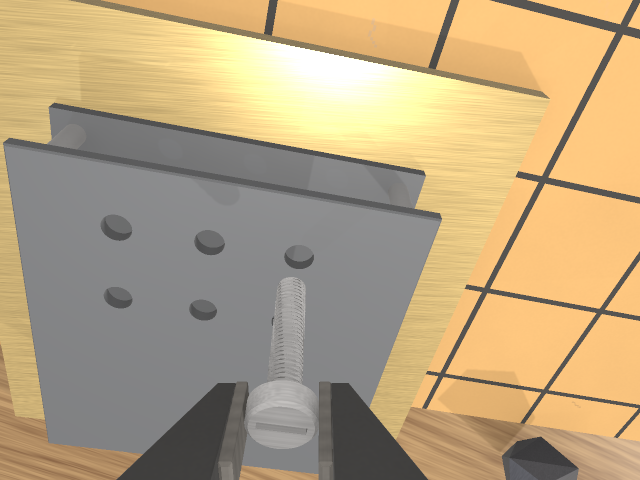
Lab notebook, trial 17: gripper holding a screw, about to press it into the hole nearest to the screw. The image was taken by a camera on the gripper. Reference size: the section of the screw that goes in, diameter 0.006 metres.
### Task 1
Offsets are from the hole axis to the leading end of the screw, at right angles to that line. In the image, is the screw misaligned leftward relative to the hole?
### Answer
Yes
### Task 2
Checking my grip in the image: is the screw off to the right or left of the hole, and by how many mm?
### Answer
Left, 1 mm
